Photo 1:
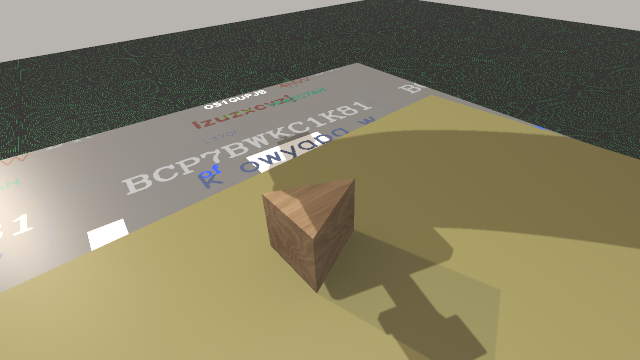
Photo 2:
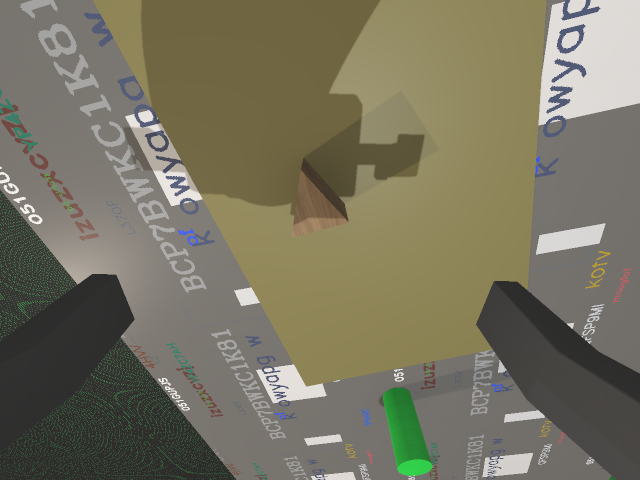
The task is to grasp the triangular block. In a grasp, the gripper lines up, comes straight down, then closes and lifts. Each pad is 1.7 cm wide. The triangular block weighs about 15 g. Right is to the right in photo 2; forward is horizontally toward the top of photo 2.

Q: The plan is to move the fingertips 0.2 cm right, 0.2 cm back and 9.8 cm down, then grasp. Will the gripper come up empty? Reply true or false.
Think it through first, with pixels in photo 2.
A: Open fingertips: (229, 193) and (402, 197)
Their height above the table: 2.8 cm
Way in: clear.
The fingers overlap it by 0.5 cm from their tips.
Width at the pads: 2.6 cm
Once gripped, the pads press on it about 25° from head-on.
Weight: about 15 g
Center of mass: (314, 201), 0.8 cm horizontally from the middle of where it's gripped
The pads can hold that.
Answer: false
